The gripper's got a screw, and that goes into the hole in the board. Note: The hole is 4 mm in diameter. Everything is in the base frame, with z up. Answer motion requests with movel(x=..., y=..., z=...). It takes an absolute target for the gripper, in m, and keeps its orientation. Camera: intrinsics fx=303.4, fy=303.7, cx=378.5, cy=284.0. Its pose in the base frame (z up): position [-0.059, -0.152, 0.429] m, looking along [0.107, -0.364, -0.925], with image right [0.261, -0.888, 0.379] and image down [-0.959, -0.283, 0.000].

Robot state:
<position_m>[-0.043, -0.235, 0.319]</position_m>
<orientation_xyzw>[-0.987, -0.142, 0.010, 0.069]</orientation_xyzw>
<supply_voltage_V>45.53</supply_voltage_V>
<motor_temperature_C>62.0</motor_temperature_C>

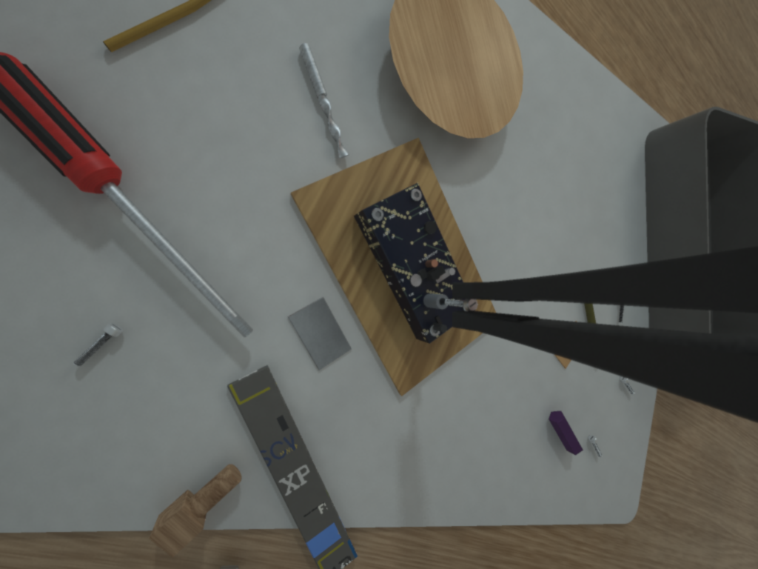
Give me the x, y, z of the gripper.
[-0.043, -0.235, 0.319]

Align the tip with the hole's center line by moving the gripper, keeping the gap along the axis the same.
movel(x=-0.043, y=-0.235, z=0.319)
